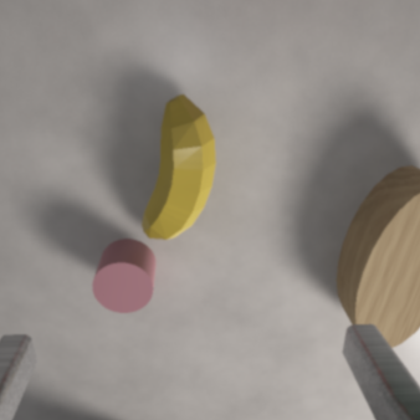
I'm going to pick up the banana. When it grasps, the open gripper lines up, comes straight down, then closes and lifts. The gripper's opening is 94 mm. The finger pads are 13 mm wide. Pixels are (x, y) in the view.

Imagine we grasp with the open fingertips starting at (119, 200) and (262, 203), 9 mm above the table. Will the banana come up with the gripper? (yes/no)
yes
